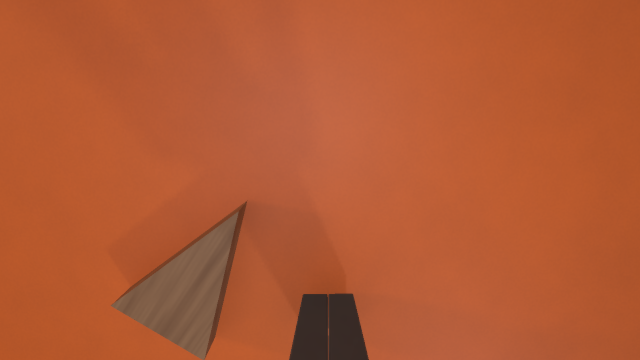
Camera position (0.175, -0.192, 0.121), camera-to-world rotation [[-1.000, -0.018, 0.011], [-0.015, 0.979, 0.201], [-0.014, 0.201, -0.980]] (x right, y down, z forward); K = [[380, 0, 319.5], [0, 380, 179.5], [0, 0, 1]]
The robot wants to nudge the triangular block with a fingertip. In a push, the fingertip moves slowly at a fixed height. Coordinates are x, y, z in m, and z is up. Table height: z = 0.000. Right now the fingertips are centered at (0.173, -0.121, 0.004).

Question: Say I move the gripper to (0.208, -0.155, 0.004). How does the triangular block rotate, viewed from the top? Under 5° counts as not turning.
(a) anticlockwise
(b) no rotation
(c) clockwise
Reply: a

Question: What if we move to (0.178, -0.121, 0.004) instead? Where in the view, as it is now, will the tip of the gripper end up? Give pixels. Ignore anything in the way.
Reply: (313, 316)

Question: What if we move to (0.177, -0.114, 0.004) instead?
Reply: (317, 336)
